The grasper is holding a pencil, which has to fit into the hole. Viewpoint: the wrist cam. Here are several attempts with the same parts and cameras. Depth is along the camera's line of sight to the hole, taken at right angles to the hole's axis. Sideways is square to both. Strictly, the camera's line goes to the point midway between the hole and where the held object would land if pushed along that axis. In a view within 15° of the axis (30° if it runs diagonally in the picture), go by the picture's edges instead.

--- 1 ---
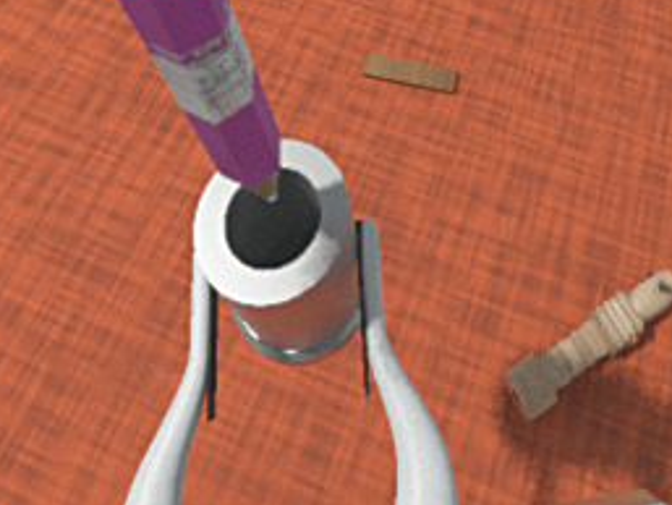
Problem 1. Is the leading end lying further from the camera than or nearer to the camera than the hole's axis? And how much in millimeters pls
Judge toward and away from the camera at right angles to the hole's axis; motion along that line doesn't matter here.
2.2 mm further
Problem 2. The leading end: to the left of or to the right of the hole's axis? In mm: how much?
1.2 mm right
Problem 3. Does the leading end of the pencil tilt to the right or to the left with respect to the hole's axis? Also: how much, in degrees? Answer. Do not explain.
0°
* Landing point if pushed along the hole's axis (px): (273, 201)
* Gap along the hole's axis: 1.5 mm

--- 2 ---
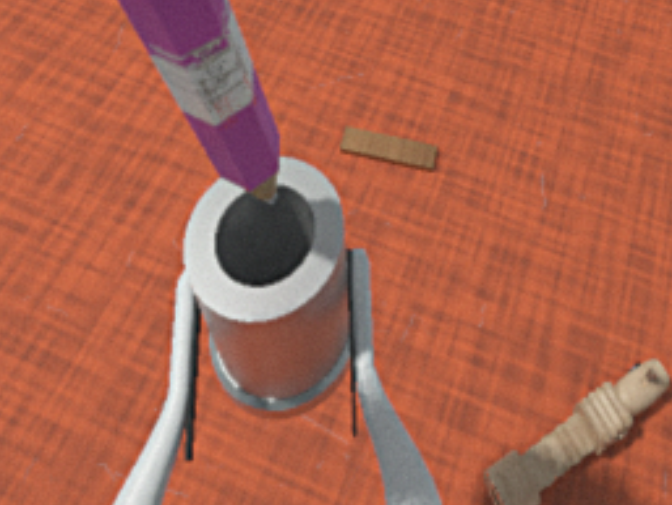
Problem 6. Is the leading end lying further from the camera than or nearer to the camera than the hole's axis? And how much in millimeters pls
4.7 mm further
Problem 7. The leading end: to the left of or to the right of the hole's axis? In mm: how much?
2.1 mm right
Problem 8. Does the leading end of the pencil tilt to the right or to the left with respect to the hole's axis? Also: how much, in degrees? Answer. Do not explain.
5° right
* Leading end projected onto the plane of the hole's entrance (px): (271, 201)
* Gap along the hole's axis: 0.2 mm

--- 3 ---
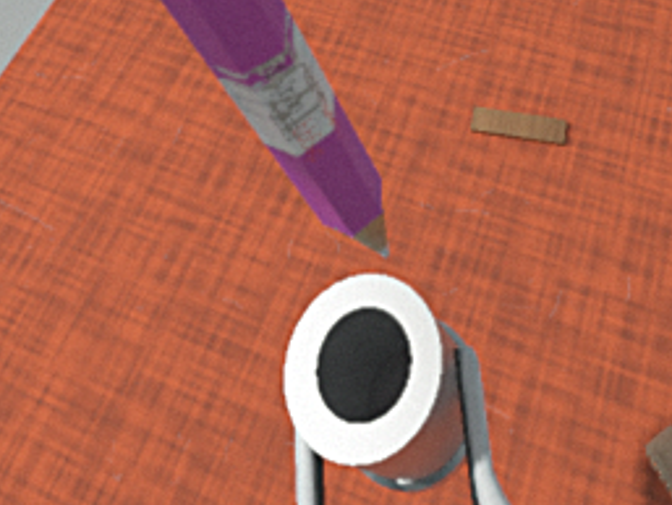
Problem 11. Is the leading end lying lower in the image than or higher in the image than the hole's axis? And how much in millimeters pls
12.7 mm higher
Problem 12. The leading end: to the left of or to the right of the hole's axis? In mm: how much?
5.7 mm right
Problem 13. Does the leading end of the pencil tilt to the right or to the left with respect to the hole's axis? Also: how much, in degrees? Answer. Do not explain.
2° right
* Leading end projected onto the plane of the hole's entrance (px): (402, 274)
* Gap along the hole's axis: 13.4 mm

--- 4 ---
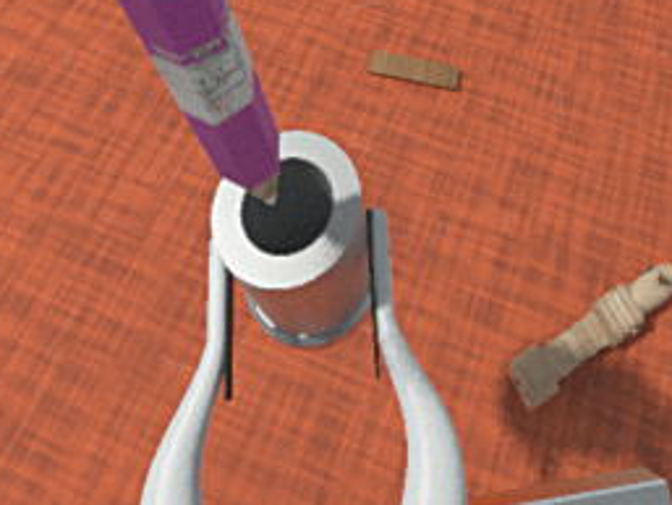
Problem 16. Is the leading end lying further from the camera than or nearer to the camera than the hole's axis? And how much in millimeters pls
0.2 mm nearer
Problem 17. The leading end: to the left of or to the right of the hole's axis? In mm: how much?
1.9 mm left
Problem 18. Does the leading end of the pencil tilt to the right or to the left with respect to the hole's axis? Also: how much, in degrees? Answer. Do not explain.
0°
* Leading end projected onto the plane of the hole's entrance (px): (277, 212)
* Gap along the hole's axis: 6.5 mm
